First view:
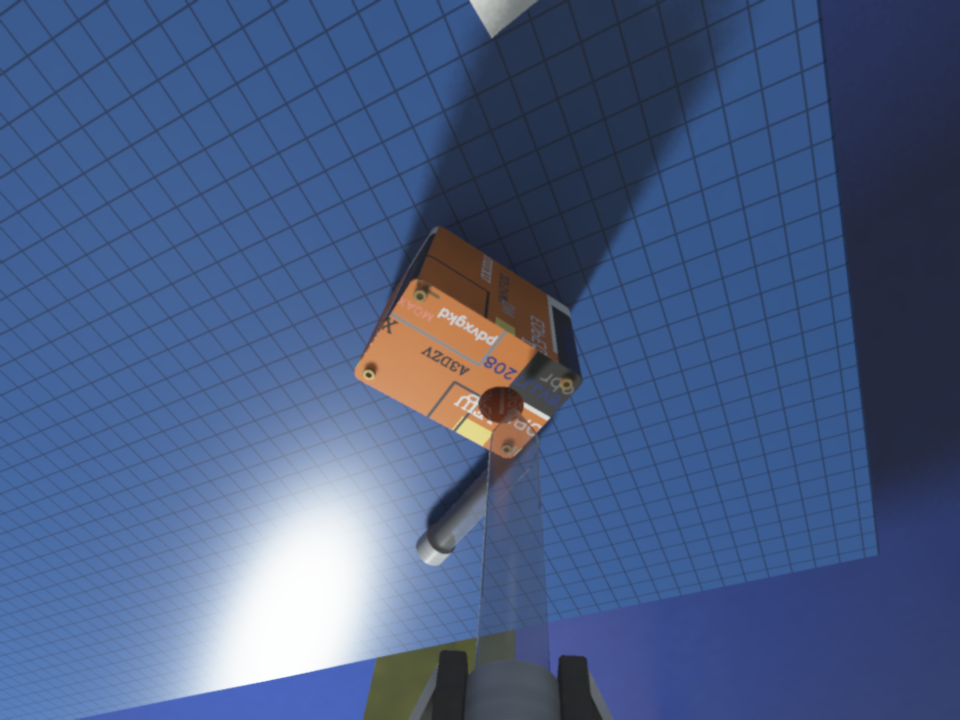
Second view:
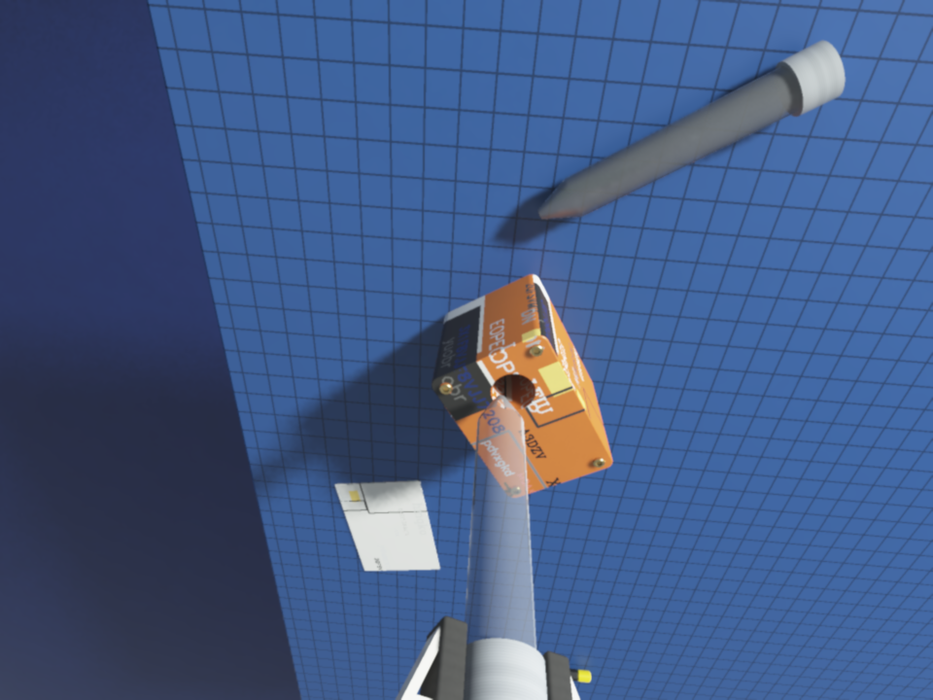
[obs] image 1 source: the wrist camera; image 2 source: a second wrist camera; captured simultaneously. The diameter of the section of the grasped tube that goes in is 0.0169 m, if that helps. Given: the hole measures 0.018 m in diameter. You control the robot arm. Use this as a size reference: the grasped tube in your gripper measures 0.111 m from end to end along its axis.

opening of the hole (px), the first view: (501, 405)
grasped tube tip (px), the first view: (514, 413)
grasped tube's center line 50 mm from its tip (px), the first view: (513, 516)
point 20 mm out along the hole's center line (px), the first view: (499, 438)
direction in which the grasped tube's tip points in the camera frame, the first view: [0.06, -0.52, 0.85]
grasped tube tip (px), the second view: (500, 399)
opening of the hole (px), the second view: (513, 392)
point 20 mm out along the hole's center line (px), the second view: (514, 424)
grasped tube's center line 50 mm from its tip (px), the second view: (500, 499)
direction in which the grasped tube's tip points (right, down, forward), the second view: [0.06, -0.52, 0.85]
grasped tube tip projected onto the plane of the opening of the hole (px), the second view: (500, 389)
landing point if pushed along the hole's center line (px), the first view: (514, 402)
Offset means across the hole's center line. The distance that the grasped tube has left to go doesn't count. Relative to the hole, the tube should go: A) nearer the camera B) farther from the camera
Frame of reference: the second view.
B
